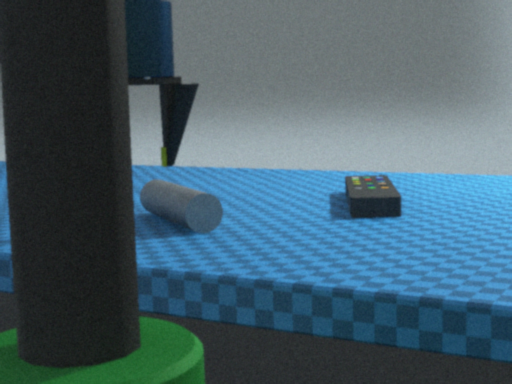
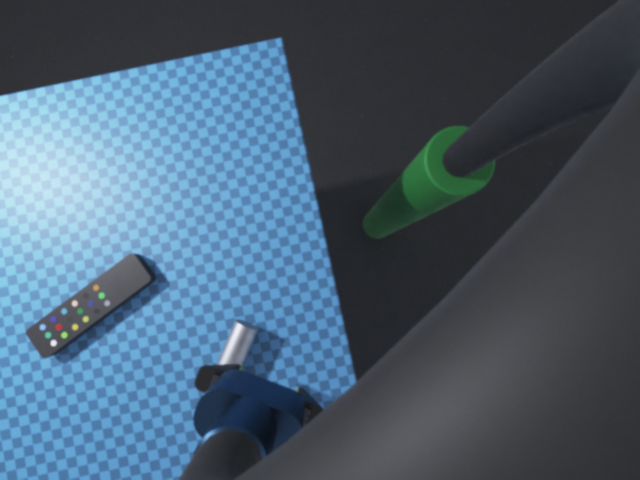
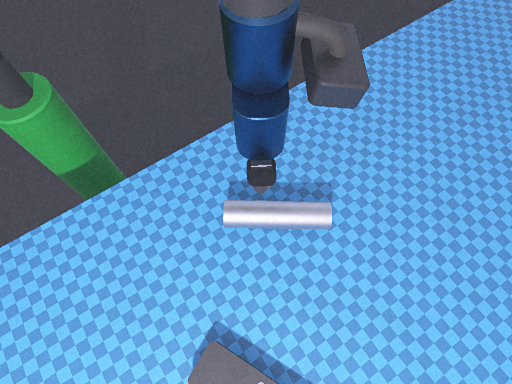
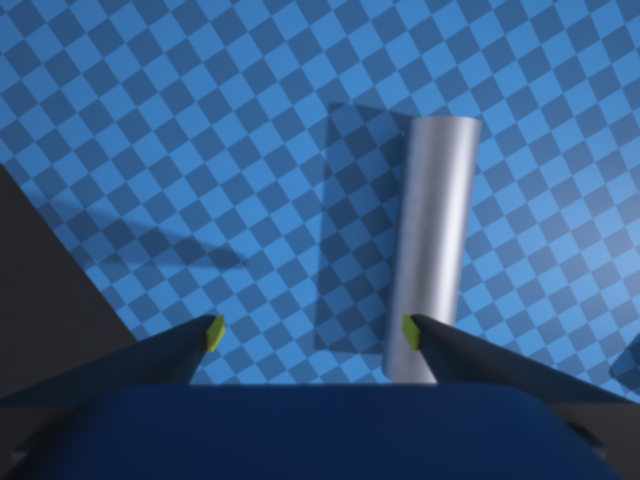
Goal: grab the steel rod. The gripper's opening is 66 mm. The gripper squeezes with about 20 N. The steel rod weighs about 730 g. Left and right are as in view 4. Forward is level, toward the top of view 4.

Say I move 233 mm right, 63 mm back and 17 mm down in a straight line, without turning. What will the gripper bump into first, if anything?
Nothing
